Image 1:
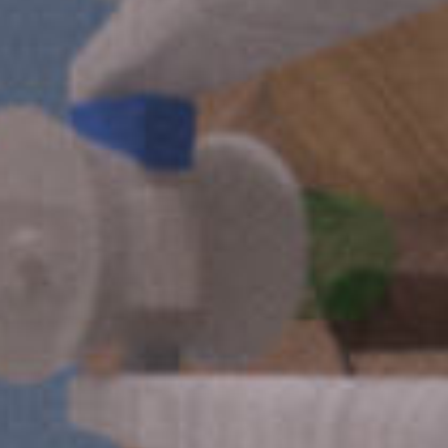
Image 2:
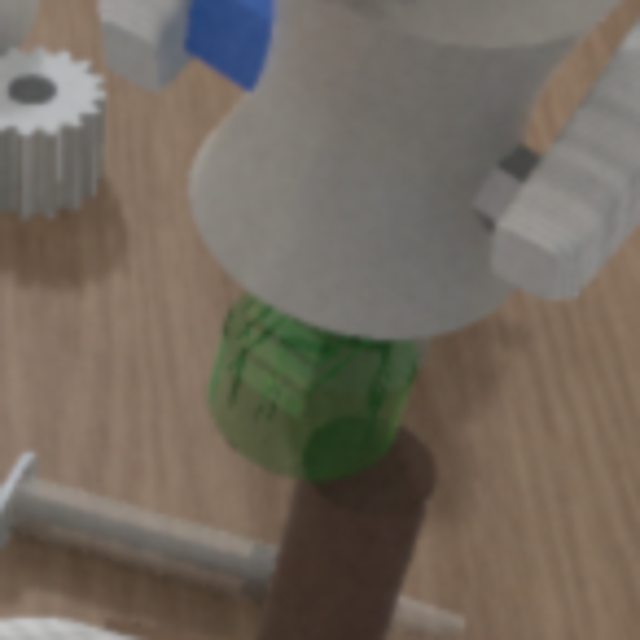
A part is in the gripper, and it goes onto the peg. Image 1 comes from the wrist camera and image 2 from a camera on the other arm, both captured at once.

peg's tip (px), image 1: (359, 311)
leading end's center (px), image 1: (345, 256)
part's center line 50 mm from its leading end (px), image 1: (77, 249)
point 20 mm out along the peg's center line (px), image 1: (269, 309)
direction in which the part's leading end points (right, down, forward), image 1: [0.75, -0.10, 0.66]
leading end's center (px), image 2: (302, 408)
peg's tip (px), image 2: (369, 465)
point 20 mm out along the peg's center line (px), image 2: (411, 320)
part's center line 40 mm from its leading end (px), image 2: (394, 97)
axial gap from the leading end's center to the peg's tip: 2.8 mm
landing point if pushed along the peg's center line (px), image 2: (297, 427)
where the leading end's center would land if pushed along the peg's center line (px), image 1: (356, 257)
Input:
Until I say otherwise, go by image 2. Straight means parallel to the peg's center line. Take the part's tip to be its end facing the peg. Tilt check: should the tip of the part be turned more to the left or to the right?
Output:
right
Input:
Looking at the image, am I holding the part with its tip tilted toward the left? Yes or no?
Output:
Yes
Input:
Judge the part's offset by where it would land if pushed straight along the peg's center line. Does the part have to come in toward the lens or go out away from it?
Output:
in
